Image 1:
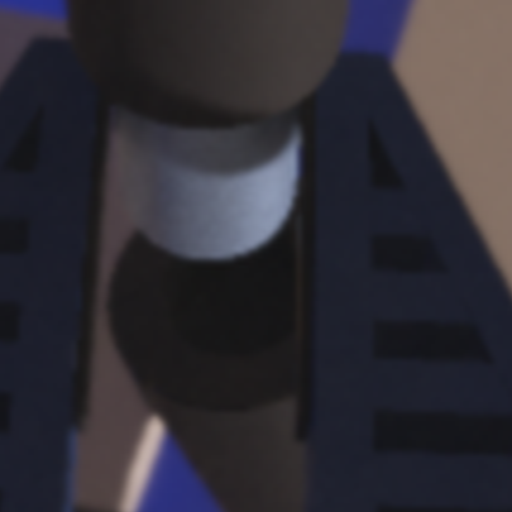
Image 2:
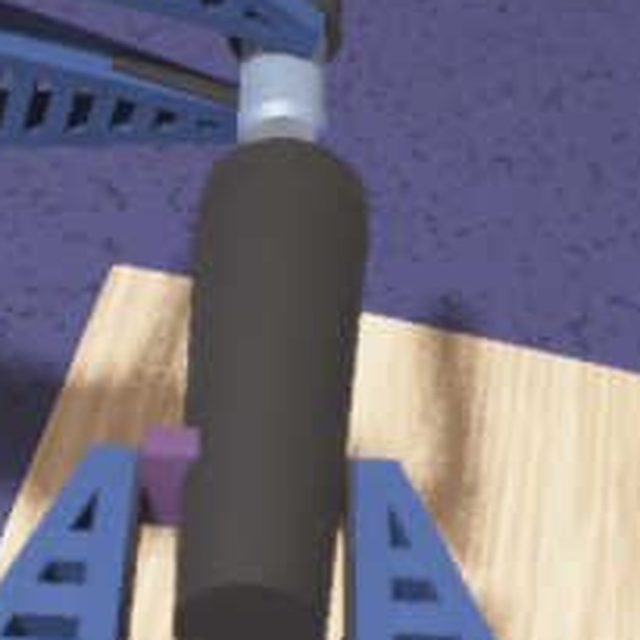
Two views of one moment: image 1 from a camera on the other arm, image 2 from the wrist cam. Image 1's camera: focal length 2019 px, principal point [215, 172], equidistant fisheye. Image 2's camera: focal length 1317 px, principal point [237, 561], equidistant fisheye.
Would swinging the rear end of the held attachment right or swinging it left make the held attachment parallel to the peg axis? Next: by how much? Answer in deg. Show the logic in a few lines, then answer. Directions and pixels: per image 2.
Leading end at [283, 209]
50 mm back along its center line: [263, 465]
If it were straight, that would be at [273, 533]
The difference has a component of 12.3 px left
At about 9.28 px/mm, that's 12.3 / 9.28 = 1.3 mm
Its rear end leans asin(1.3 / 50) = 1° that way, so its leading end points right
Answer: right, 1 degree
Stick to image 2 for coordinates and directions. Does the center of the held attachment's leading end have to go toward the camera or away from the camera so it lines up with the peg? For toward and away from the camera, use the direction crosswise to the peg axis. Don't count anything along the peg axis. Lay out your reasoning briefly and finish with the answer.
Image 2: leading end at [283, 209], peg at [281, 141]
Image 1: leading end at [240, 285], peg at [207, 189]
Let g be the gap along the axis, d the offset away from image 2's camera, and s the offset to the right in image 2
s ≈ 0.7 mm
In image 2 it looks 9.2 mm out along the axis: 0.68 g + 0.74 d = 9.2
In image 1 it looks 2.6 mm across the axis (right is positive): -0.94 d + 0.35 s = 2.6
Solving: g = 16.3 mm, d = -2.5 mm
Answer: away
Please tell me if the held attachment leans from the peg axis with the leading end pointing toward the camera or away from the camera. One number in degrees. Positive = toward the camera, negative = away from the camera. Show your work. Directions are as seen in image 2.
Leading end at [283, 209]
50 mm back along its center line: [263, 465]
If it were straight, that would be at [273, 533]
The difference has a component of 57.1 px toward the camera
At about 4.87 px/mm, that's 57.1 / 4.87 = 11.7 mm
Its rear end leans asin(11.7 / 50) = 14° that way, so its leading end points away from the camera
Answer: -14
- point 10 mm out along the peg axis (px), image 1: [208, 249]
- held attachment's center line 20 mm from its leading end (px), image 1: [285, 399]
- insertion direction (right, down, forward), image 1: [0.00, -0.47, -0.88]
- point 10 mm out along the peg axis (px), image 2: [279, 189]
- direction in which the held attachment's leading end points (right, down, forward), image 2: [0.07, -0.73, 0.67]
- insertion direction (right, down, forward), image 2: [0.04, -0.87, 0.48]
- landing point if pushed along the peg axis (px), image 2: [286, 128]
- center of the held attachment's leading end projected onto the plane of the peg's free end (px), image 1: [242, 192]
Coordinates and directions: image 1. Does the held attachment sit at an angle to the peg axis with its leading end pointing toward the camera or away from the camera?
away
